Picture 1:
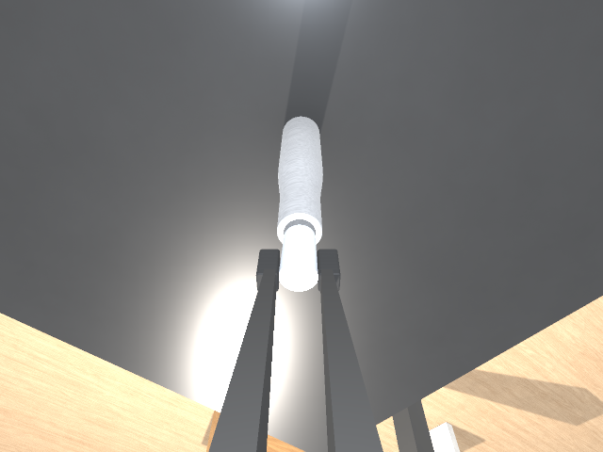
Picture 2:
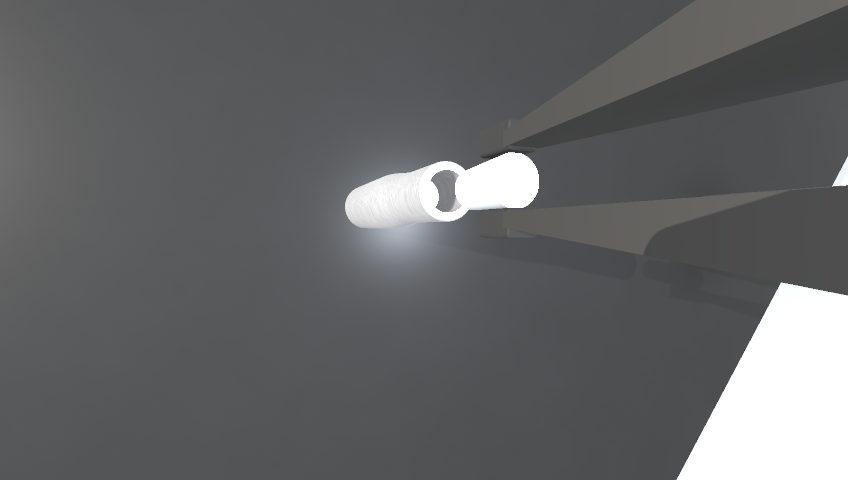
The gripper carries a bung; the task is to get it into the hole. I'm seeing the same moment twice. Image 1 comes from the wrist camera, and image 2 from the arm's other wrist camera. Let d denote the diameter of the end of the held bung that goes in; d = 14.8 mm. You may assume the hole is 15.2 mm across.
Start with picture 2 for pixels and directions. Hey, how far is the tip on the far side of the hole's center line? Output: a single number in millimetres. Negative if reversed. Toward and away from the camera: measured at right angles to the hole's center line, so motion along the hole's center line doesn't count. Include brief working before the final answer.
Picture 2: tip at (473, 189), hole at (447, 191)
Picture 1: tip at (299, 237), hole at (299, 232)
Let g be the gap along the axis, d the offset away from picture 2's camera, and s the offset downward in picture 2
s ≈ 1.1 mm
In picture 2 it looks 8.7 mm out along the axis: 0.42 g + 0.91 d - 0.01 s = 8.7
In picture 1 it looks 2.1 mm out along the axis: 0.57 g - 0.8 d - 0.18 s = 2.1
Solving: g = 10.6 mm, d = 4.7 mm
Answer: 4.7

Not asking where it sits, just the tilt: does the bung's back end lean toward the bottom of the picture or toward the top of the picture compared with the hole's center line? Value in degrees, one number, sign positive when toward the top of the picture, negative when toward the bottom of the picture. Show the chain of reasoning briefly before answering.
Tip at (473, 189)
20 mm back along its center line: (504, 182)
If it were straight, that would be at (506, 183)
The difference has a component of 1.4 px toward the top of the picture
At about 3.46 px/mm, that's 1.4 / 3.46 = 0.4 mm
Its back end leans asin(0.4 / 20) = 1° that way, so its tip points toward the bottom of the picture
Answer: 1

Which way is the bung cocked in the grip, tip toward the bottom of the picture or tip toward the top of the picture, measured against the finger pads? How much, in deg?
Down, 1°
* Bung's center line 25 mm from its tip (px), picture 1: (298, 276)
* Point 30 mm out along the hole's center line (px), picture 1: (299, 274)
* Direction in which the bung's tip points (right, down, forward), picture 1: [0.02, -0.59, 0.81]
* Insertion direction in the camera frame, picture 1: [0.00, -0.56, 0.83]
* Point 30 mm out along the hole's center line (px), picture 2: (490, 182)
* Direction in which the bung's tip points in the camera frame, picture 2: [-0.32, 0.00, 0.95]
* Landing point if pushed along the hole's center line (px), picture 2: (459, 192)
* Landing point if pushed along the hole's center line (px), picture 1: (299, 224)

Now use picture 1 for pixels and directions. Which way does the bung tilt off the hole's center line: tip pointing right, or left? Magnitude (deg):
Right, 1°

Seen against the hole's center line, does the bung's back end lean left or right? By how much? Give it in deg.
Left, 1°

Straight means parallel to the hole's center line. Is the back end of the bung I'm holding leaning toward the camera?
No.
